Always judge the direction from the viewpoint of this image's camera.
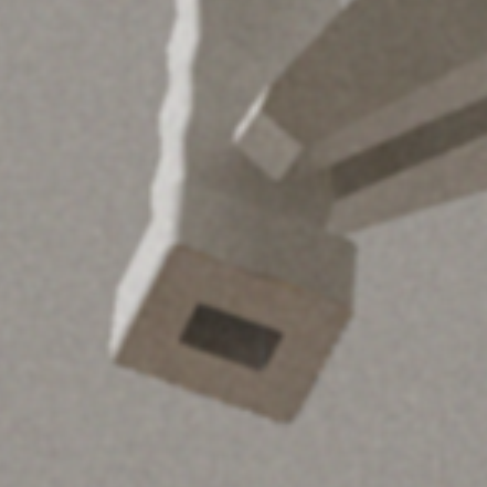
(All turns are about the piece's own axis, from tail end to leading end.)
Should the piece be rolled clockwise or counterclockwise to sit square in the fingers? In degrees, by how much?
7° clockwise
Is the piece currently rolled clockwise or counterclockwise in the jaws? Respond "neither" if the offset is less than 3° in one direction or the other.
counterclockwise
